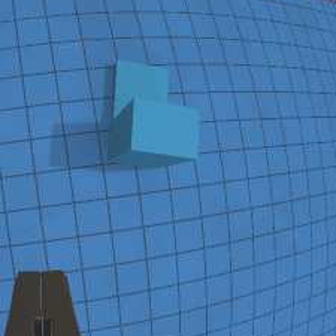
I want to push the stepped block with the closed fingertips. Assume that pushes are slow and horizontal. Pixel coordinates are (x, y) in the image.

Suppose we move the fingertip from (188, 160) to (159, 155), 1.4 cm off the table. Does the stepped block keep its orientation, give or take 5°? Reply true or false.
false
